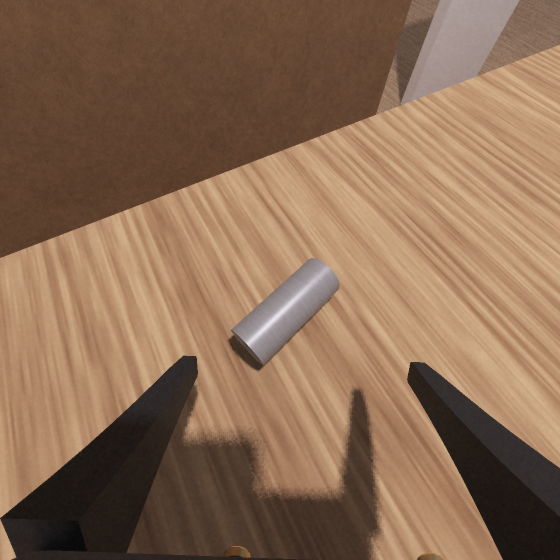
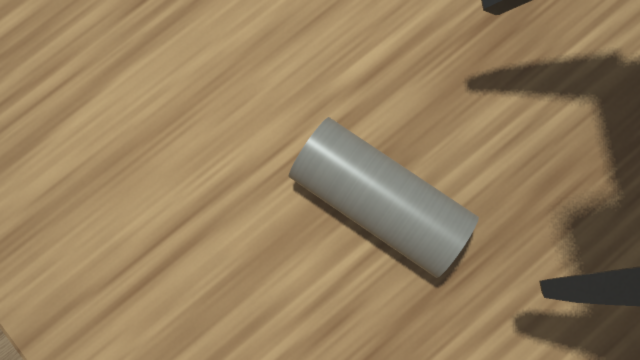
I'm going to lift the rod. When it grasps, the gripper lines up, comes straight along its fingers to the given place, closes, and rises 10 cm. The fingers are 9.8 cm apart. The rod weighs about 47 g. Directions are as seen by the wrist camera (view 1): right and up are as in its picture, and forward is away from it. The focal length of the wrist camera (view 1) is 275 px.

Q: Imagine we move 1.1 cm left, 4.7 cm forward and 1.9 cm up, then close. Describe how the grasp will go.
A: It slips out of the fingers as they lift.
